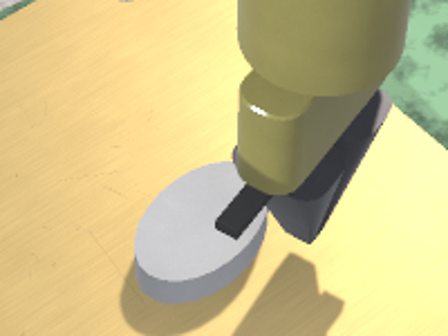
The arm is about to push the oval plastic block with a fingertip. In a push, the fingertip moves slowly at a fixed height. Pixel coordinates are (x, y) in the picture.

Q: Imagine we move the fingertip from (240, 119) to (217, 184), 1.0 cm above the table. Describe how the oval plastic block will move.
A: It slides along with almost no turn.

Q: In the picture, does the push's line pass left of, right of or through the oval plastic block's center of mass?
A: Through it

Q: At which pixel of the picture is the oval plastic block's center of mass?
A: (202, 231)

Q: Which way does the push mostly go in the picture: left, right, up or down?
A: down
